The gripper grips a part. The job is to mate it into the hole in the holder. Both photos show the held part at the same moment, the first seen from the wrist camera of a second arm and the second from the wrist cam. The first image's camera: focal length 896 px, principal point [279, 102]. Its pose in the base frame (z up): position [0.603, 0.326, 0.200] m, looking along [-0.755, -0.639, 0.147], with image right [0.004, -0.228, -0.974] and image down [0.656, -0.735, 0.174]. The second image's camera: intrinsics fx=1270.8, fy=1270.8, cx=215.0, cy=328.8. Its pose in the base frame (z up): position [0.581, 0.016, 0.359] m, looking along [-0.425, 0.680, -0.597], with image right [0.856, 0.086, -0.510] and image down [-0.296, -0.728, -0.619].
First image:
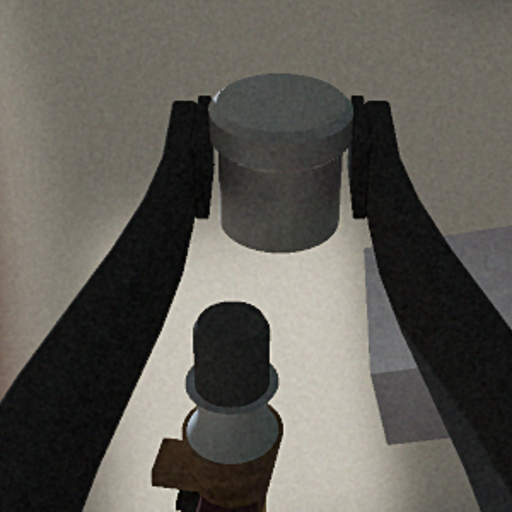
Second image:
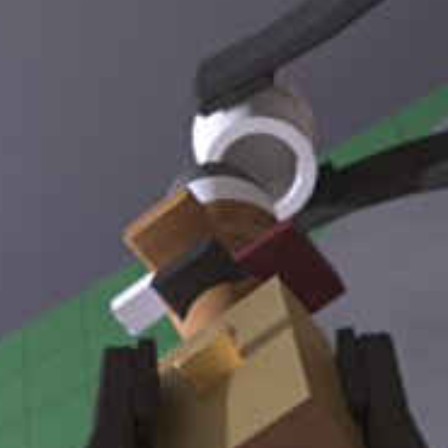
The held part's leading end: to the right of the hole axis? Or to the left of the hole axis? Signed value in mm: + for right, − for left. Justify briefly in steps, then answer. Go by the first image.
Leading end at [231, 320], hole at [279, 217]
Gap along the axis ≈ 28.9 mm
Pushed straight in, it lands at [229, 201]
Its miss has a component of 49.9 px left
Scale that way ≈ 5.37 px/mm
Offset = 49.9 / 5.37 = 9.3 mm
Final answer: -9.3
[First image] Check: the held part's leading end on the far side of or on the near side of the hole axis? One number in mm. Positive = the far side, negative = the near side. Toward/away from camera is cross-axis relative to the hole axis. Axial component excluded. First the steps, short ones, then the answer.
The first image: leading end at [231, 320], hole at [279, 217]
The second image: leading end at [212, 201], hole at [258, 172]
Let g be the gap along the axis, d the offset away from the first image's camera, and s the offset to the right in the first image
s ≈ -9.3 mm
In the first image it looks 21.1 mm out along the axis: 0.83 g - 0.56 d - 0.02 s = 21.1
In the second image it looks -8.3 mm across the axis (right is positive): -0.93 d + 0.36 s = -8.3
Solving: g = 28.8 mm, d = 5.3 mm
Final answer: 5.3
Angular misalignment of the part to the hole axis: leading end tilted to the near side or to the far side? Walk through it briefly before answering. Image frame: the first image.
Leading end at [231, 320]
50 mm back along its center line: [233, 503]
If it were straight, that would be at [233, 491]
The difference has a component of 12.6 px to the near side
At about 3.73 px/mm, that's 12.6 / 3.73 = 3.4 mm
Its rear end leans asin(3.4 / 50) = 4° that way, so its leading end points to the far side
Final answer: far side
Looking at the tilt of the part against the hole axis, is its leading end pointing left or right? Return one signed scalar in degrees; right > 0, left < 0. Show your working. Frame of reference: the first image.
Leading end at [231, 320]
50 mm back along its center line: [233, 503]
If it were straight, that would be at [233, 491]
The difference has a component of 0.3 px right
At about 4.41 px/mm, that's 0.3 / 4.41 = 0.1 mm
Its rear end leans asin(0.1 / 50) = 0° that way
Final answer: 0
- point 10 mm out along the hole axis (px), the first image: [278, 261]
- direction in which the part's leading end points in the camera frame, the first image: [0.01, -0.92, -0.39]
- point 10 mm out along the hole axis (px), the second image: [260, 191]
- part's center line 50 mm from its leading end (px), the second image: [236, 331]
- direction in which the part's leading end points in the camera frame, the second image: [-0.07, -0.44, 0.90]
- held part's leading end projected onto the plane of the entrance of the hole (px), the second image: [212, 143]
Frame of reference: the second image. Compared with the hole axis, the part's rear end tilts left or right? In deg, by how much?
right, 4 degrees
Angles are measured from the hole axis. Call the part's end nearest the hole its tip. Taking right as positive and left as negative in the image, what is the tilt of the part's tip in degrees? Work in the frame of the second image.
-4°
